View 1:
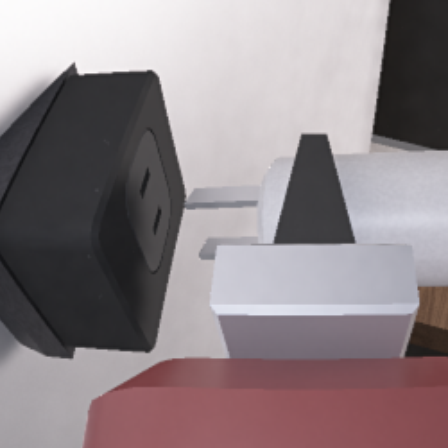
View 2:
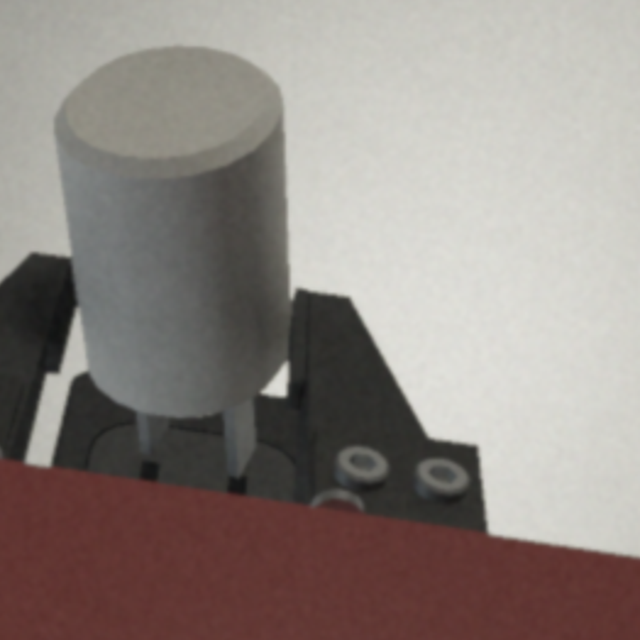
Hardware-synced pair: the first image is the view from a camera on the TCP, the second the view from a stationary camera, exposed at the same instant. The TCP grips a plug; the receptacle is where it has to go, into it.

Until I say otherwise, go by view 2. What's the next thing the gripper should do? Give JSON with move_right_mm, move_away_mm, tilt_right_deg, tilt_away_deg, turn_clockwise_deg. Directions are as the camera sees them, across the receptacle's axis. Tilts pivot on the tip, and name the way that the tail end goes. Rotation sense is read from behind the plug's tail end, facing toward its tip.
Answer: {"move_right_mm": -0.1, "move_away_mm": 6.2, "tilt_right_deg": 10, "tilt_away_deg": 5, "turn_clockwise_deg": -18}
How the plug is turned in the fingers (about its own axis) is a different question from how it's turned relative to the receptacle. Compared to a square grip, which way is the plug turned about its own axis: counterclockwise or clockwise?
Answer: clockwise
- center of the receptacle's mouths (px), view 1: [151, 202]
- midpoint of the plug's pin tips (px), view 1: [195, 224]
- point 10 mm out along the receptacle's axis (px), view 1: [193, 202]
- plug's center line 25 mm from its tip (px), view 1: [309, 221]
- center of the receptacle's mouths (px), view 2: [192, 485]
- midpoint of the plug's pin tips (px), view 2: [198, 451]
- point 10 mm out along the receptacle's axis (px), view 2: [200, 431]
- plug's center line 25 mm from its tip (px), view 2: [185, 309]
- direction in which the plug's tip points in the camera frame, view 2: [0.12, 0.79, 0.60]
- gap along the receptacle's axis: 12 mm
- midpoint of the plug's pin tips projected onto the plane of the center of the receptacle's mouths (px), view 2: [189, 514]
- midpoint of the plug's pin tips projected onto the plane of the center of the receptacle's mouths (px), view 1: [145, 223]
